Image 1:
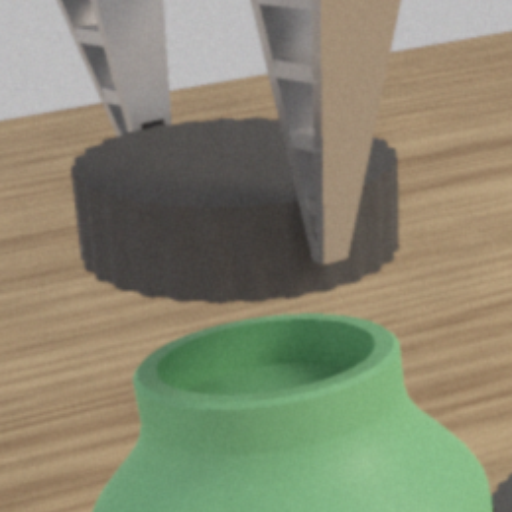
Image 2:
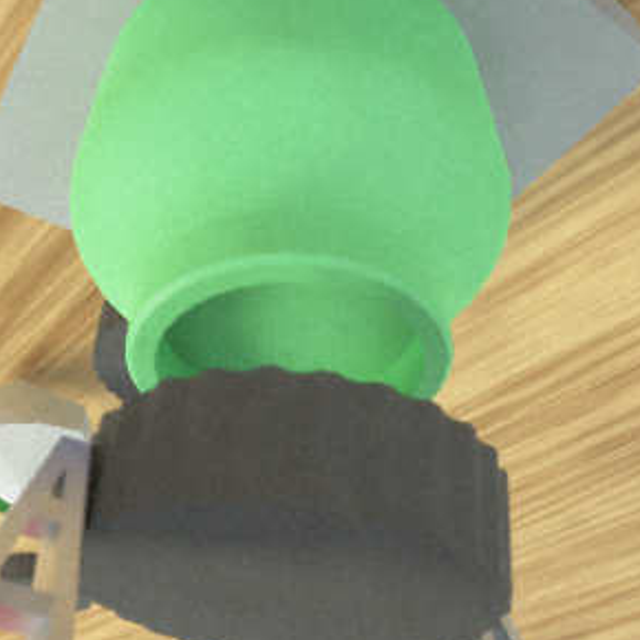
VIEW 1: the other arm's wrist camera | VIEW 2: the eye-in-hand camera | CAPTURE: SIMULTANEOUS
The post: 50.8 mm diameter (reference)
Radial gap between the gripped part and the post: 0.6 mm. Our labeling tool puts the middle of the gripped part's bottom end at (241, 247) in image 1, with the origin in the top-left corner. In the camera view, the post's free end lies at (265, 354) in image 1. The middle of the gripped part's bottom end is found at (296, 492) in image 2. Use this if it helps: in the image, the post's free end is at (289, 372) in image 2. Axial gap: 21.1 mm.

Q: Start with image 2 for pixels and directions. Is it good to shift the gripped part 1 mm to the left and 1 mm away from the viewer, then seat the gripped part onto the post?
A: Not yet. Swing the gripped part's rear end 6.0° to the right, pivoting on its leading end. Then make that move, and push it straight on.
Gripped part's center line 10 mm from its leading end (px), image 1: (238, 194)
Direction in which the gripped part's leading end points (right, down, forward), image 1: [0.00, 0.87, 0.49]
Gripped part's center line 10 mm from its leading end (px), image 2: (289, 558)
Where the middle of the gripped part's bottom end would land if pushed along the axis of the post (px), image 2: (295, 367)
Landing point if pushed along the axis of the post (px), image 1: (258, 357)
